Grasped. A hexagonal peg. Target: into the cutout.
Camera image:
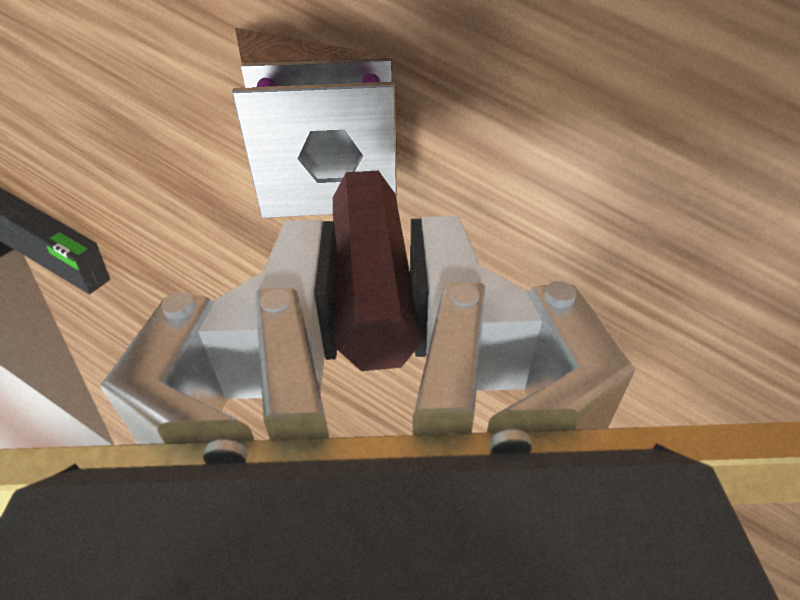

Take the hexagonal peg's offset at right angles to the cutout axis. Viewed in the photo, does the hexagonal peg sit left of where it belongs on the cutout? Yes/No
No

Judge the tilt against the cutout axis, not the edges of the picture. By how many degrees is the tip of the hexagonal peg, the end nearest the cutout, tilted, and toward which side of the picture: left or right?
2° to the left

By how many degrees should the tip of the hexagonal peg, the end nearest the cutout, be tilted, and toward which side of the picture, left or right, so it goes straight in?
2° to the right

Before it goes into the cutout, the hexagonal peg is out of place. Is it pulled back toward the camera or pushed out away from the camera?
Pulled back

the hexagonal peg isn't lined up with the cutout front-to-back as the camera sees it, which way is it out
forward, toward the camera
